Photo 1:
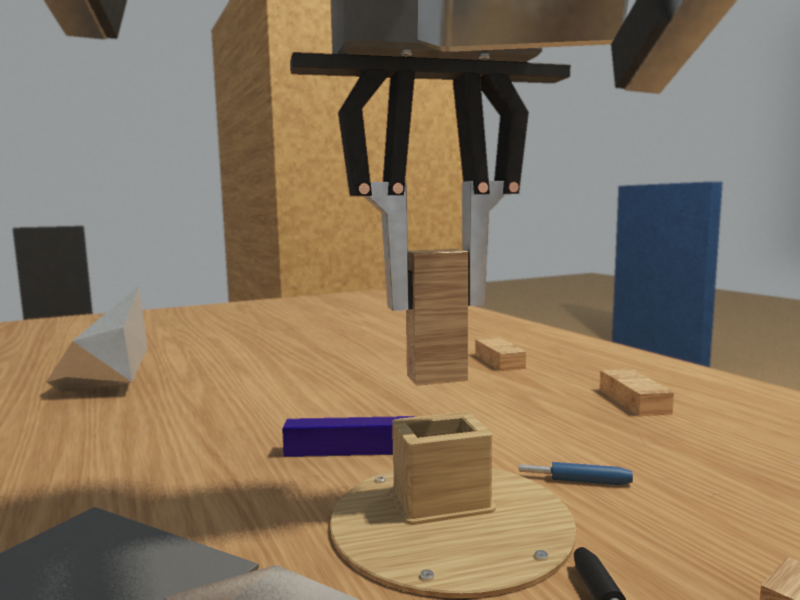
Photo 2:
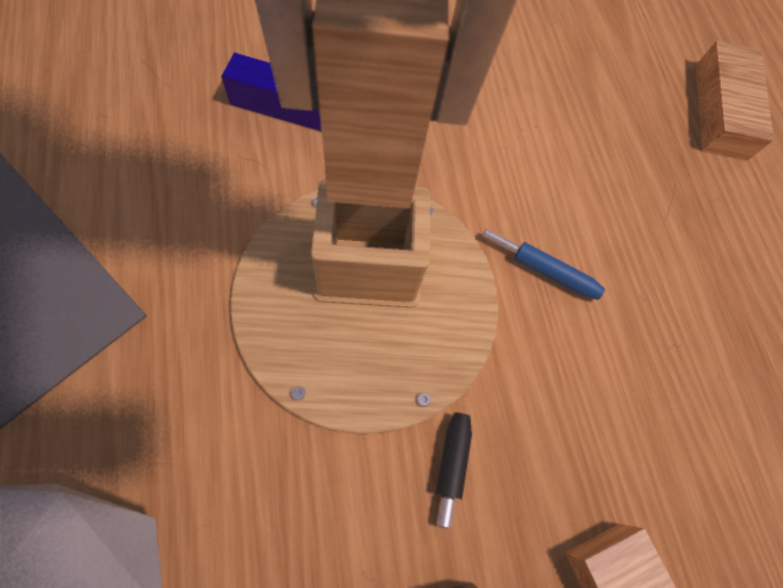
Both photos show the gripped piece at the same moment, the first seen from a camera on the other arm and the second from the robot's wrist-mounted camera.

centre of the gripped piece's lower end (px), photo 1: (436, 378)
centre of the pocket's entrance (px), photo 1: (440, 426)
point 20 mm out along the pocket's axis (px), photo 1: (440, 386)
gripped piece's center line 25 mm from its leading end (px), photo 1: (436, 328)
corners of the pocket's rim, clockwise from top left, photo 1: (406, 422), (461, 416), (476, 430), (417, 437)
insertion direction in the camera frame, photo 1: [0.02, 0.99, 0.16]
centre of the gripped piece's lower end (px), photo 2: (370, 182)
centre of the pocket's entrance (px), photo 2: (373, 221)
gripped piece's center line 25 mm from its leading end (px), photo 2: (374, 128)
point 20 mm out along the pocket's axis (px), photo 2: (375, 190)
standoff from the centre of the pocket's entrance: 24.3 mm
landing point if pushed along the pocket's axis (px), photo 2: (368, 221)
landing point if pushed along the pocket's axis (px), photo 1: (437, 426)
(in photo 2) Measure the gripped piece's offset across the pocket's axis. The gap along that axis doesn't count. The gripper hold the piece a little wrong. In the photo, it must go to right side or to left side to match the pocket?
Right side
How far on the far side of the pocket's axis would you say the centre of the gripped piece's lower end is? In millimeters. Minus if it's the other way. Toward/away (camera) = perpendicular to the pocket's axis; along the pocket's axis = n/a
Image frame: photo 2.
0.0
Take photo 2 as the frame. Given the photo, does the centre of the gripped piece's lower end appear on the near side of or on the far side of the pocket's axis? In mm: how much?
0.0 mm
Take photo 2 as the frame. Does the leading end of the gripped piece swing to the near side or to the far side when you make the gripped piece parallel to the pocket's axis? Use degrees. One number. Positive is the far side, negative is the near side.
0
